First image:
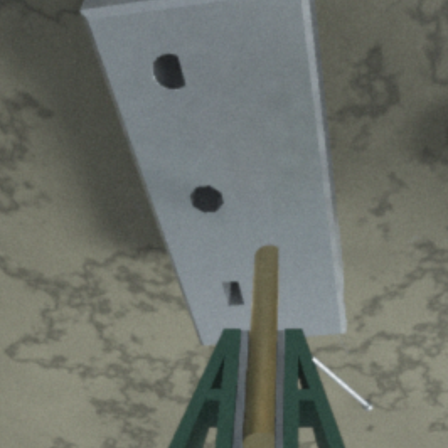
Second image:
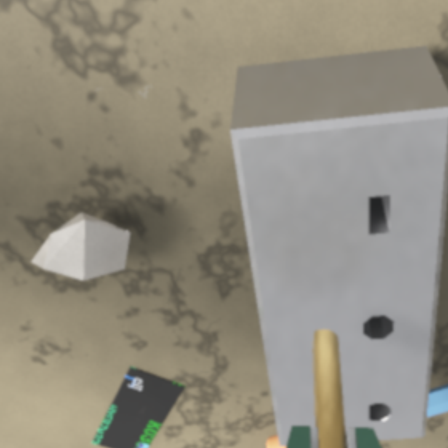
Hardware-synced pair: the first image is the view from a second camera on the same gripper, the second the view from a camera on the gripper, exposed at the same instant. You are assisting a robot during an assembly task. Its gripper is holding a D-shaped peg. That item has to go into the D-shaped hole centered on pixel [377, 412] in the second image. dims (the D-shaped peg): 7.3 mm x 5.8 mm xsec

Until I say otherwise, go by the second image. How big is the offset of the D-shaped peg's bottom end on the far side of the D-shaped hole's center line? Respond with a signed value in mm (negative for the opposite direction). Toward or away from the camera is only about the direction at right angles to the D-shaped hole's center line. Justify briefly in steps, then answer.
The second image: leading end at [322, 340], D-shaped hole at [377, 412]
The first image: leading end at [269, 257], D-shaped hole at [171, 72]
Let g be the gap along the axis, d the offset away from the second image's camera, and s the offset to the right in the second image
s ≈ -11.5 mm
In the second image it looks -17.9 mm out along the axis: 0.75 g + 0.67 d + 0.03 s = -17.9
In the first image it looks 31.8 mm out along the axis: 0.49 g - 0.75 d + 0.45 s = 31.8
Solving: g = 13.0 mm, d = -40.8 mm
=> -40.8
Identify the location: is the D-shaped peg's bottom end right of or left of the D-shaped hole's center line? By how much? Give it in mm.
Left, 11.5 mm
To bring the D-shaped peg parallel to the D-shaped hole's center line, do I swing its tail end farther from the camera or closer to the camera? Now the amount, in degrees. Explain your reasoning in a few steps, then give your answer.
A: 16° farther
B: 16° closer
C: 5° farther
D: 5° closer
If it were straight, the D-shaped peg would be seen about 41° from end-on
It's seen about 46° from end-on
Its tail end leans 46 - 41 = 5° farther from the camera, so its leading end points closer to the camera
=> D
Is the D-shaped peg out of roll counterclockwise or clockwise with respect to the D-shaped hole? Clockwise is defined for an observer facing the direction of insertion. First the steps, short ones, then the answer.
Across its leading end, its midline runs from [309, 340] to [335, 341]
Matched to the D-shaped hole, that would run from [309, 341] to [335, 339]
So it's rolled about 8° clockwise
=> Clockwise
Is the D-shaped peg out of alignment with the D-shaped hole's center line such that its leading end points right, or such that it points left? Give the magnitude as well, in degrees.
Right, 1°
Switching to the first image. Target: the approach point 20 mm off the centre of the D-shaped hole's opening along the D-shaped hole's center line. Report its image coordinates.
[158, 127]
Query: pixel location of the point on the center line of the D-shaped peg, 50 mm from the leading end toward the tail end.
[263, 426]
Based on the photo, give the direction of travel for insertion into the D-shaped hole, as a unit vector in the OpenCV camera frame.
[0.01, -0.77, 0.63]
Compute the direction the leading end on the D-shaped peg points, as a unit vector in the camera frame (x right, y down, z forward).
[0.00, -0.72, 0.69]
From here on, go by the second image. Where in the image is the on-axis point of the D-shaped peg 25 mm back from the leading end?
[327, 429]
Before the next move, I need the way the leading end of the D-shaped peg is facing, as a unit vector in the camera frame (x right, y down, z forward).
[0.01, -0.76, 0.65]
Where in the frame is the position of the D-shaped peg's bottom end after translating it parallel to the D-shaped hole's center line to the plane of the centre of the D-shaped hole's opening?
[319, 305]
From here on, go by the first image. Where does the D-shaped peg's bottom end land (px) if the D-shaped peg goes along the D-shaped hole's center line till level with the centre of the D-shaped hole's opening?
[271, 221]
